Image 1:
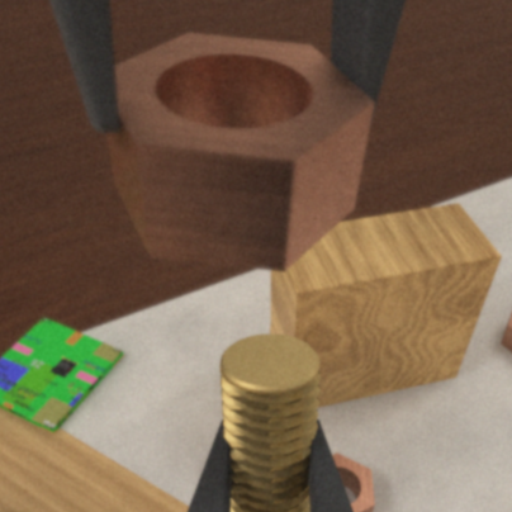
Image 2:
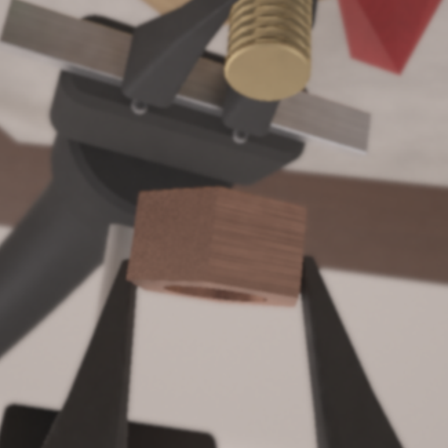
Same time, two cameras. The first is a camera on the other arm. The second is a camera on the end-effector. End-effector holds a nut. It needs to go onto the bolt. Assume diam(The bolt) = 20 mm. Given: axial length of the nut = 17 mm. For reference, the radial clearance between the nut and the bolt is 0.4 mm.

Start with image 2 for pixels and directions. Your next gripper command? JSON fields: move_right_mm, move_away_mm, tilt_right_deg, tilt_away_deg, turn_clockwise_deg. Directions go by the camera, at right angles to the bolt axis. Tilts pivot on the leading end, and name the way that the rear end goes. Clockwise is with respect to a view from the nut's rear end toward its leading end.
{"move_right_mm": 7.2, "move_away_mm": -3.0, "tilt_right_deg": 3, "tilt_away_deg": -15, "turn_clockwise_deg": 0}
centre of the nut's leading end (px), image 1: (233, 197)
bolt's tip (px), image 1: (269, 358)
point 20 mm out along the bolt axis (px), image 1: (269, 263)
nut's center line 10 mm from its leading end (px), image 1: (234, 137)
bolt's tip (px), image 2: (267, 75)
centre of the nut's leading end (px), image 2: (225, 210)
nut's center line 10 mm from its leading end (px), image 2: (219, 259)
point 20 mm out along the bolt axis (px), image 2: (264, 149)
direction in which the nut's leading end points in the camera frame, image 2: [0.12, -0.96, 0.24]
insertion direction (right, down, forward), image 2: [0.08, -0.87, 0.49]
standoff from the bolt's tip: 33.5 mm
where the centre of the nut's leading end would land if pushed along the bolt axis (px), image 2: (235, 82)
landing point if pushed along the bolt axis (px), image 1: (239, 375)
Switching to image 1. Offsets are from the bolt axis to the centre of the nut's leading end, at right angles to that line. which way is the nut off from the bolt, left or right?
left
